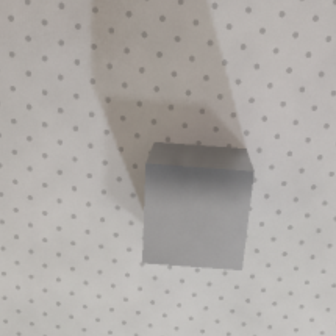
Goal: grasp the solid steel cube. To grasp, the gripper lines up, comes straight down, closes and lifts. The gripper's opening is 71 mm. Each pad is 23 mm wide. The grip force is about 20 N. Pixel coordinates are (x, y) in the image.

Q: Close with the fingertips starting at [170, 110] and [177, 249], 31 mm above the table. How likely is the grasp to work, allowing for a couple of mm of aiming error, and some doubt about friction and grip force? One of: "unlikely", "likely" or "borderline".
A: borderline
